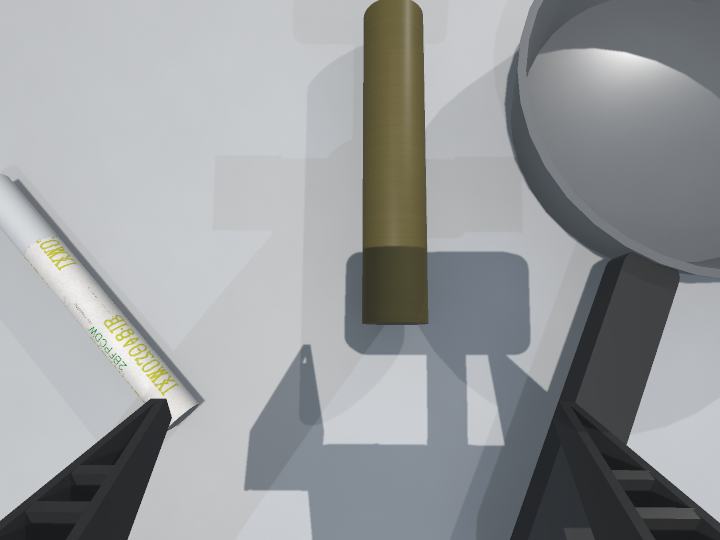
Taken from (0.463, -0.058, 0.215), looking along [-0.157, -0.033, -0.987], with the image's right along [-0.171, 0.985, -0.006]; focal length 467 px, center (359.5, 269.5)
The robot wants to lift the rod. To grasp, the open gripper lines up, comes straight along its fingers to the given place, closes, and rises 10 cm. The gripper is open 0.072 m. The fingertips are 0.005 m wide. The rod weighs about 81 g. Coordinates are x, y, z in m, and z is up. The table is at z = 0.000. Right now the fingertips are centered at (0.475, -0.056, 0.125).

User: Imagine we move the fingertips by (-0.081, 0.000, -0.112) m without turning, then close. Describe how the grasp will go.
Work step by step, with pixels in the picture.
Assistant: Open fingertips: (313, 191) and (473, 192)
Their height above the table: 0.013 m
Way in: clear.
The fingers overlap it by 0.022 m from their tips.
Width at the pads: 0.027 m
Once gripped, the pads press on it head-on.
Weight: about 81 g
Center of mass: (394, 162)
The pads can hold that.
Answer: It's held firmly, and lifts cleanly.

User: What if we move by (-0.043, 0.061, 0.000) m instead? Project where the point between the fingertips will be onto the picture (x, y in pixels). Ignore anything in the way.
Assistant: (707, 242)

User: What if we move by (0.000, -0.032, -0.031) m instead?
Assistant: (236, 370)
